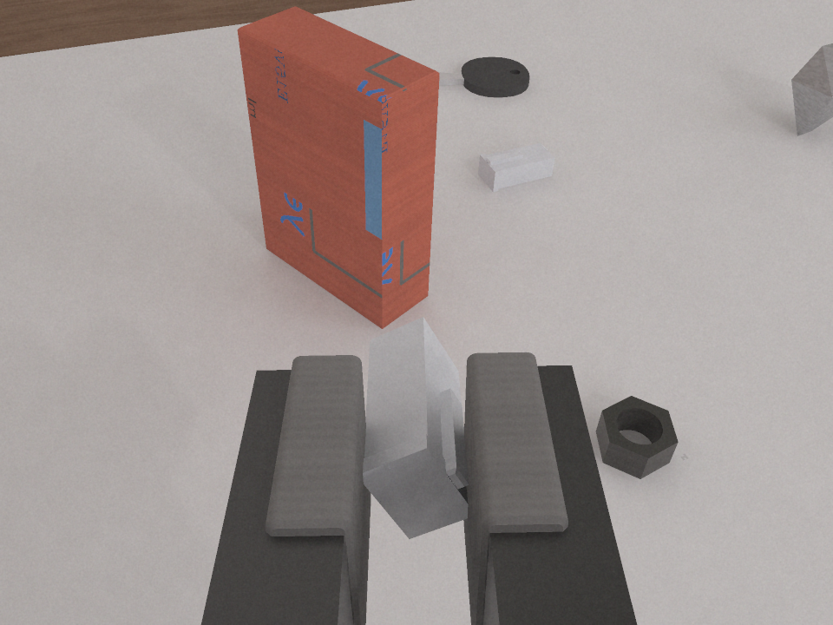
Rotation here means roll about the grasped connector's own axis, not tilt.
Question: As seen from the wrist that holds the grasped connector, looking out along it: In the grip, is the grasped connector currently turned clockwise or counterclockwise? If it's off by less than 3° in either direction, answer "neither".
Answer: Counterclockwise
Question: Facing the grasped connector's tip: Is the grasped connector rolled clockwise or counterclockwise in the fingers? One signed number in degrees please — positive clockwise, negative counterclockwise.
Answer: 27
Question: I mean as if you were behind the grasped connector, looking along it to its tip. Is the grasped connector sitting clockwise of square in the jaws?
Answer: No
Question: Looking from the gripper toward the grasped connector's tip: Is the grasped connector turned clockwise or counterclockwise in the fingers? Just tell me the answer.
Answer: Counterclockwise
